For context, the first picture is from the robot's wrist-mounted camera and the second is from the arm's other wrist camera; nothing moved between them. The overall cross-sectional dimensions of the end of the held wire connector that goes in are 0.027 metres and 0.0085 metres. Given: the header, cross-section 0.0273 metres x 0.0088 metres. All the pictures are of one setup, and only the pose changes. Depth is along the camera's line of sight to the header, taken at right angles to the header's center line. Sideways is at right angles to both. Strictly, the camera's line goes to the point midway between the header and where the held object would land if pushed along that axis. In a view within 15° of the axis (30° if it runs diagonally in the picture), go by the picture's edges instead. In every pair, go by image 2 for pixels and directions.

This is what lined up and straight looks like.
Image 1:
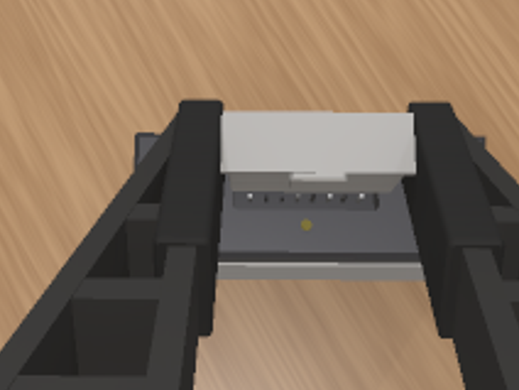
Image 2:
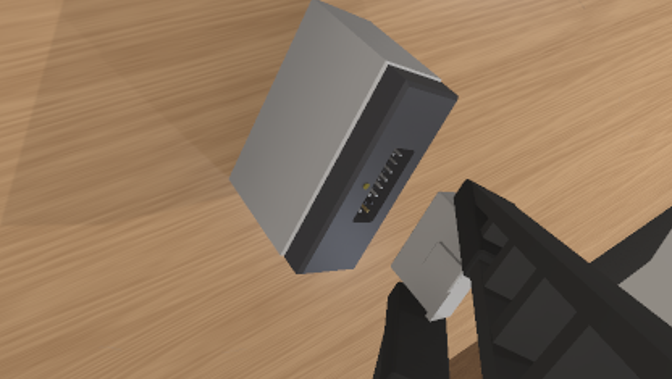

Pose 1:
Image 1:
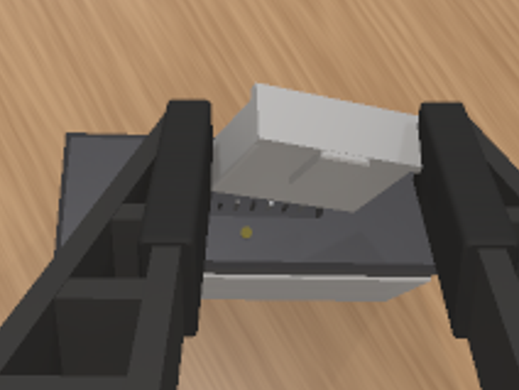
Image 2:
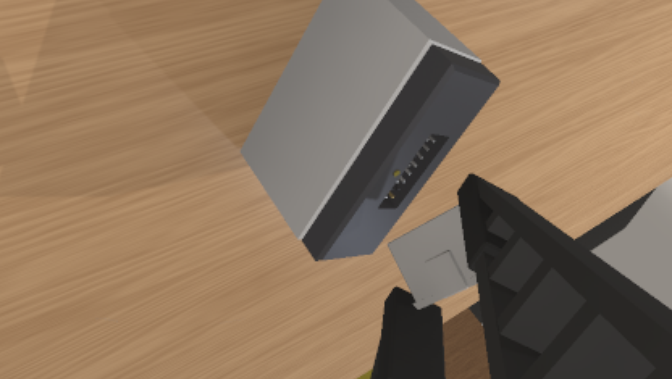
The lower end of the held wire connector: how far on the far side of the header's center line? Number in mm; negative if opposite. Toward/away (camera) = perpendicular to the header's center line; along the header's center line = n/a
+2
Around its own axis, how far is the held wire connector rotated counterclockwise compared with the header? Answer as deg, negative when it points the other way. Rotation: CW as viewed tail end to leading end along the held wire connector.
0.0
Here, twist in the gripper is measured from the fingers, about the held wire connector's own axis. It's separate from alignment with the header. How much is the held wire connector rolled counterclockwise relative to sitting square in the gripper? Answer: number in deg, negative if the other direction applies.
+3.7
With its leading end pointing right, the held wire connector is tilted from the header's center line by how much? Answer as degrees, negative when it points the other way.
+13.0
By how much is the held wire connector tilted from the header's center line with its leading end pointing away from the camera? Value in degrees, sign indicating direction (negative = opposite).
-20.7
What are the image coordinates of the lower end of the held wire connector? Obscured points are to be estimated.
(430, 220)
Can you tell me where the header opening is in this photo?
(412, 173)
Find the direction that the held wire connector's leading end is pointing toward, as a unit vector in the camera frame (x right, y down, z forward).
[-0.46, -0.88, 0.10]
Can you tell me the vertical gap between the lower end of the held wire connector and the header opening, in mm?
13

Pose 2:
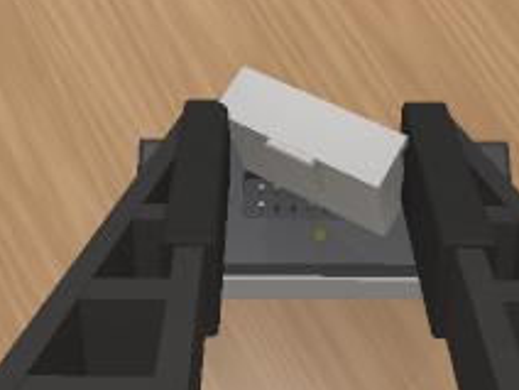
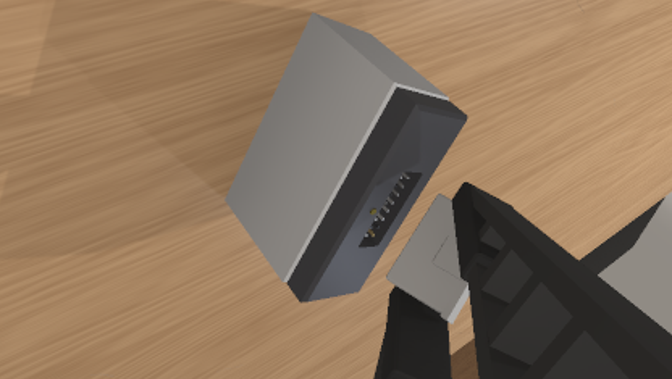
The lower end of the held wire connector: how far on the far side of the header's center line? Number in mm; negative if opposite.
0
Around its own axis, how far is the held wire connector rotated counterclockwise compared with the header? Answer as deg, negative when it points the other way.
-29.9
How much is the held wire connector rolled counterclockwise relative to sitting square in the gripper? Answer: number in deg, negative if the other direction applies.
-31.2
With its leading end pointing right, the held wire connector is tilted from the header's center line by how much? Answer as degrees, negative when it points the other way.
-16.0
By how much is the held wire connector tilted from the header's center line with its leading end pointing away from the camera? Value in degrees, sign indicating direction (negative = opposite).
-6.6
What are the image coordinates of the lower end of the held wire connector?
(415, 238)
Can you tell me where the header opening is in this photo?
(390, 210)
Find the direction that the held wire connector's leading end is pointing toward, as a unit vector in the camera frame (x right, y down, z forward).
[-0.83, -0.44, 0.35]
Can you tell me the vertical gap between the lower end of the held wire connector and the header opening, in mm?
12

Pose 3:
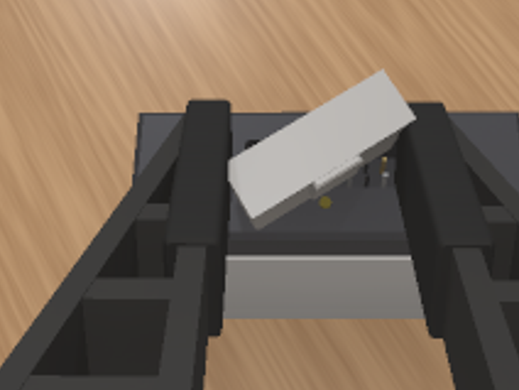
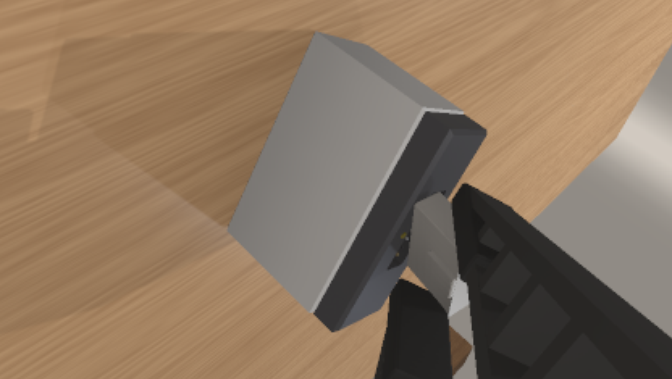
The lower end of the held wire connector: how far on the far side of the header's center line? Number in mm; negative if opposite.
-2
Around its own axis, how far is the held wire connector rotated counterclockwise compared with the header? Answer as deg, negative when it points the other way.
+31.6
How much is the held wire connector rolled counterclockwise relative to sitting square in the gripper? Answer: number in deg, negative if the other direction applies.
+31.6
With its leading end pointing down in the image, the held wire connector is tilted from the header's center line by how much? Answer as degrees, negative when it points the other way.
-7.1
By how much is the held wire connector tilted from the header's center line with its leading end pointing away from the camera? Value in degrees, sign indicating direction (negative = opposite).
+10.4
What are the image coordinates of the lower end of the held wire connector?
(422, 230)
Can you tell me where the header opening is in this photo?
(416, 230)
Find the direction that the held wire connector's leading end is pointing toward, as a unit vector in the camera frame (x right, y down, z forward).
[-0.60, -0.61, 0.52]
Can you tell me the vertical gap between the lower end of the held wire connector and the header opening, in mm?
2

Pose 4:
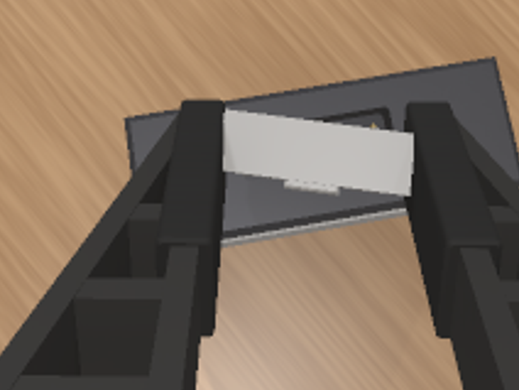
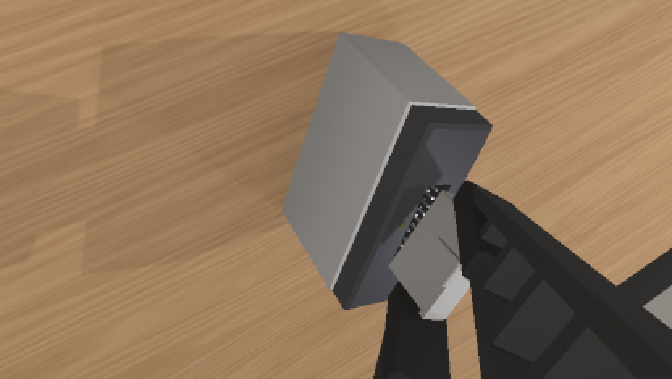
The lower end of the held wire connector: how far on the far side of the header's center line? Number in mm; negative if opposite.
-3
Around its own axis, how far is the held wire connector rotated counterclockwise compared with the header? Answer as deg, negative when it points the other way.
-17.4
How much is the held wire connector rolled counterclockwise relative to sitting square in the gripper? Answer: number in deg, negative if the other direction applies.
-7.2
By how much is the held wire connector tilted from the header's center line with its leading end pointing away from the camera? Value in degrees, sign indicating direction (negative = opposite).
+5.1
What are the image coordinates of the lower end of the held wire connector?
(423, 231)
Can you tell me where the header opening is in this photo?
(421, 222)
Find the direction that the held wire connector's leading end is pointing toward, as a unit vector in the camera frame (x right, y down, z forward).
[-0.53, -0.55, 0.65]
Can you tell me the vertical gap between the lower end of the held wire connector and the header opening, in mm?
5

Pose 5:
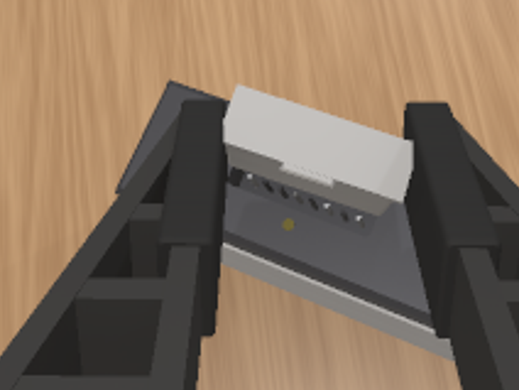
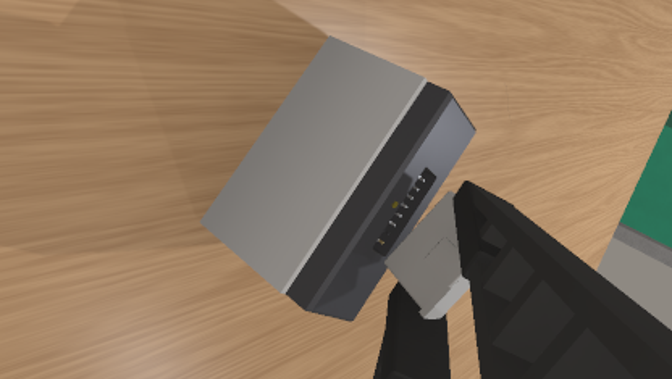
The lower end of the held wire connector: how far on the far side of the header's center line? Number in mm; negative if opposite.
+2
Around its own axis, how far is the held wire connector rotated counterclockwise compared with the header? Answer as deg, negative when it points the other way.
+4.3
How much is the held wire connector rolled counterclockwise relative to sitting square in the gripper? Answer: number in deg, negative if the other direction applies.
-18.3
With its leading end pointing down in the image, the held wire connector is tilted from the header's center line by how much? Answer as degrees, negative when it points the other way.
-13.2
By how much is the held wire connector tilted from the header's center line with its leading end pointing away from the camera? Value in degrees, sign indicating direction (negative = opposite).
+1.2
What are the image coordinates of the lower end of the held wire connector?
(422, 229)
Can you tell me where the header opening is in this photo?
(405, 212)
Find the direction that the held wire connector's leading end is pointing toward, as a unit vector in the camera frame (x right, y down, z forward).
[-0.60, -0.61, 0.52]
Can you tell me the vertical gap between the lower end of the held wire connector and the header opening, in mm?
6
